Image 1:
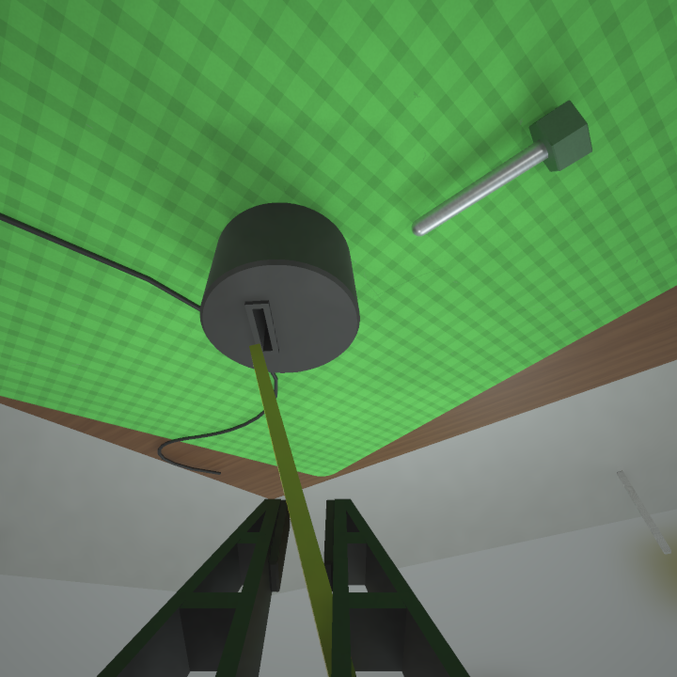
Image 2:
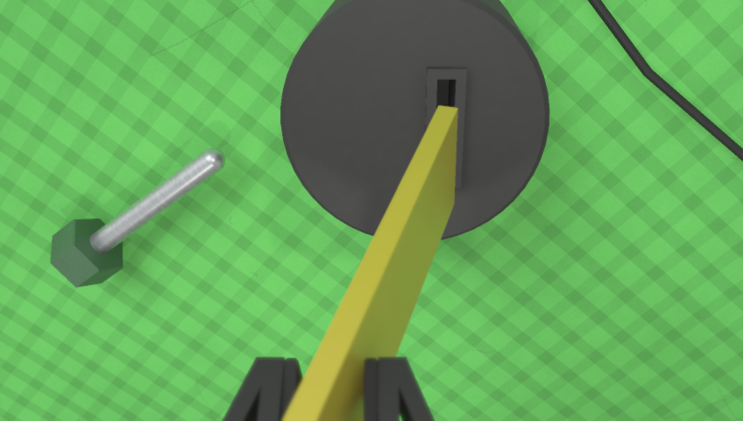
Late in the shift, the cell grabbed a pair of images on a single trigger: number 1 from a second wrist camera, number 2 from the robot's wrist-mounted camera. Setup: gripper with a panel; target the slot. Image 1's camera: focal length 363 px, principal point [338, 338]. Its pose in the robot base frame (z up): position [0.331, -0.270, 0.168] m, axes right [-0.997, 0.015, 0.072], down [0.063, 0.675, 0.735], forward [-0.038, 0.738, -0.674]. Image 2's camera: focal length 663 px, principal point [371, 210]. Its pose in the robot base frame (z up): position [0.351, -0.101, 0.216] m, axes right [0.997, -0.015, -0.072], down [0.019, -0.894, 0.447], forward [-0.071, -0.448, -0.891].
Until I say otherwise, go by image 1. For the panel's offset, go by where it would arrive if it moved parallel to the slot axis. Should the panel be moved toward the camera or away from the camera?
toward the camera
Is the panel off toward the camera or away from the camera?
away from the camera
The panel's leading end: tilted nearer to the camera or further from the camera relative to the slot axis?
further
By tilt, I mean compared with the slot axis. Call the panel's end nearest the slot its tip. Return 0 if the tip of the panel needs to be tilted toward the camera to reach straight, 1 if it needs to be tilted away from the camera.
0
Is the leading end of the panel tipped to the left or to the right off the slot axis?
left
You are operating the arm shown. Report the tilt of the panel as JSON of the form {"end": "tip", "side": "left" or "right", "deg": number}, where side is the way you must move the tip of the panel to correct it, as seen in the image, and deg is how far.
{"end": "tip", "side": "right", "deg": 12}
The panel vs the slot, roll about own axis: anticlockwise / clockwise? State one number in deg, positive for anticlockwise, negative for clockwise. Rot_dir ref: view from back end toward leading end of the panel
-1
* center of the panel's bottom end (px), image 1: [260, 371]
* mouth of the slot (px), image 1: [263, 331]
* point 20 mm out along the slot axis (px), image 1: [259, 368]
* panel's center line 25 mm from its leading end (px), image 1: [271, 414]
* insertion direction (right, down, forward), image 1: [-0.07, -0.74, 0.67]
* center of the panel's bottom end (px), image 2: [447, 156]
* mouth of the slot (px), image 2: [444, 131]
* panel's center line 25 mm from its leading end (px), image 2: [415, 229]
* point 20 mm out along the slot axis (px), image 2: [447, 161]
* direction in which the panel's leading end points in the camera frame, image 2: [0.32, -0.62, 0.71]
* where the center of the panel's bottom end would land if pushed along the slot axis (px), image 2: [444, 125]
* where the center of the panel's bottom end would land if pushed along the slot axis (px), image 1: [263, 333]
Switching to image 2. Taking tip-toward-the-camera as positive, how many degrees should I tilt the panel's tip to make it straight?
-12 degrees
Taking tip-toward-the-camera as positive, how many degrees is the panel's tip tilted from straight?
12 degrees
